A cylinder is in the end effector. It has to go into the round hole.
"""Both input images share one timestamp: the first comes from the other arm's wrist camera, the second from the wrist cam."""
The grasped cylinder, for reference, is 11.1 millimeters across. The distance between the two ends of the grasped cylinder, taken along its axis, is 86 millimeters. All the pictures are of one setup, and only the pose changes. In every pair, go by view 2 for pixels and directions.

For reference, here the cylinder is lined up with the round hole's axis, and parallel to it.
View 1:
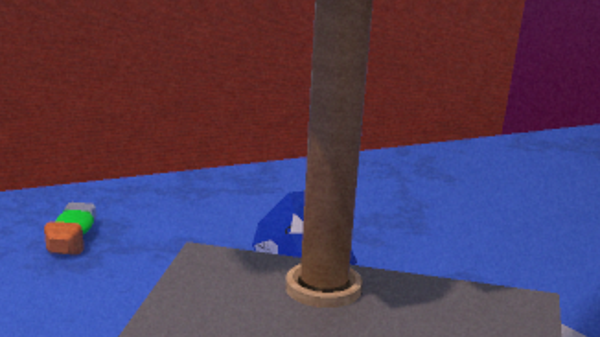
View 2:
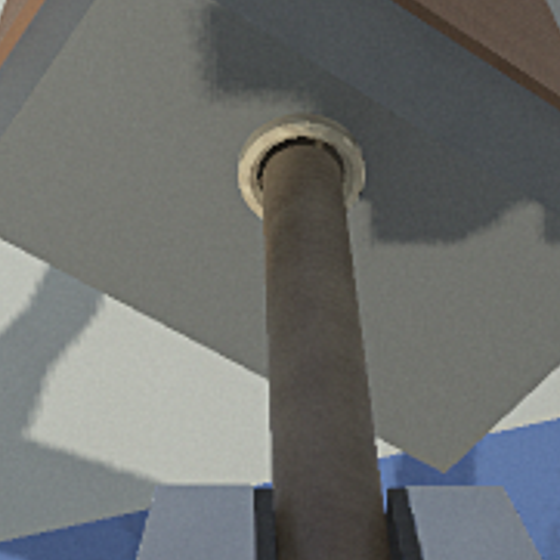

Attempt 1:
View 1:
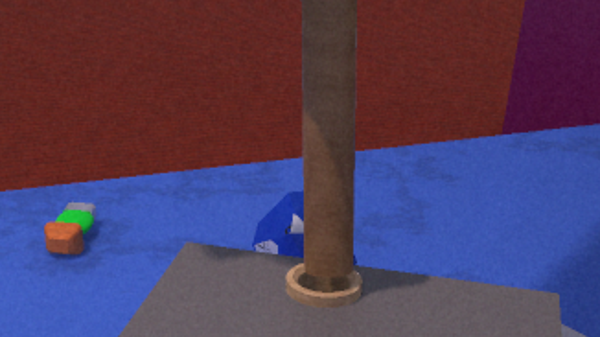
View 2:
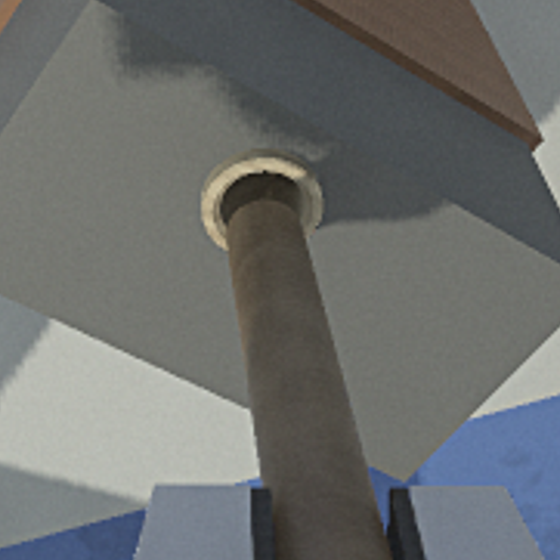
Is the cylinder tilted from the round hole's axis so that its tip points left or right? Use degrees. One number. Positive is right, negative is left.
-1
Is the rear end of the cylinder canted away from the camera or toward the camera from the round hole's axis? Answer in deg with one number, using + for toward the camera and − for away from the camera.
9
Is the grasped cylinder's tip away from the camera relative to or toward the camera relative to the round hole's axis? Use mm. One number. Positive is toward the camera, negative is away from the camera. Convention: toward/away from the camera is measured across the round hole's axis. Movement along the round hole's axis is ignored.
-2

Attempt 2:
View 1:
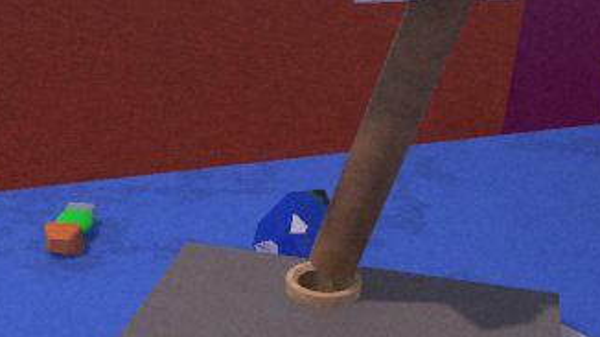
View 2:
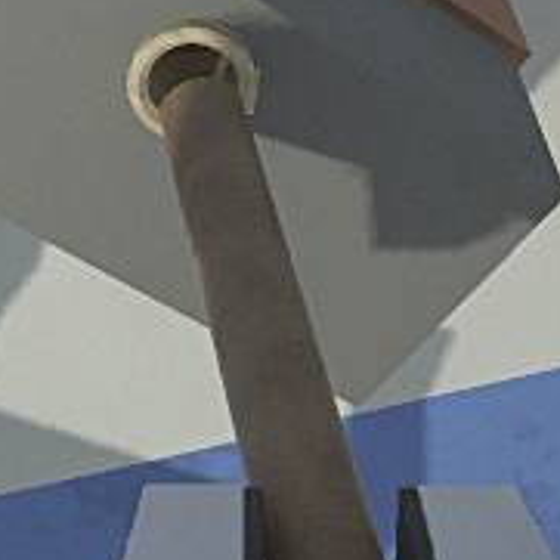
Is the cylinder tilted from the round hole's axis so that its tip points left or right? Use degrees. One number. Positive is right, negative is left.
-12
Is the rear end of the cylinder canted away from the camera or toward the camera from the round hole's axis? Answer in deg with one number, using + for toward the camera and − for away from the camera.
-12
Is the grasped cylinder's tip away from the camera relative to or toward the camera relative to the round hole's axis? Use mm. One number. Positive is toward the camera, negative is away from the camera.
-1

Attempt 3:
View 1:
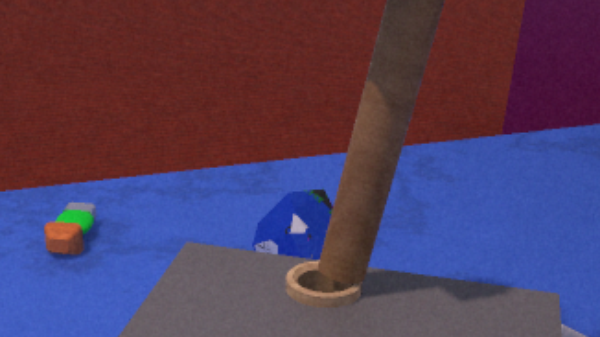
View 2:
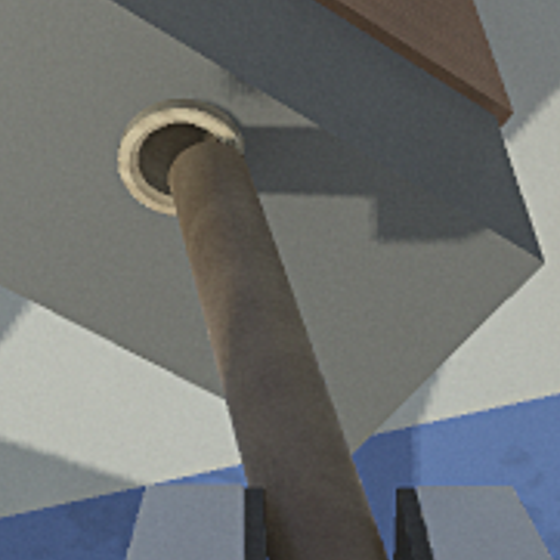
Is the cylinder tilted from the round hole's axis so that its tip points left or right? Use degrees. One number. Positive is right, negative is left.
-11
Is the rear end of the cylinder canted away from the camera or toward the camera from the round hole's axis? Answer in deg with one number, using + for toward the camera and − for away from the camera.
0
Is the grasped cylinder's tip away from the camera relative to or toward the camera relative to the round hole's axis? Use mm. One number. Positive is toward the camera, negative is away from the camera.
-1
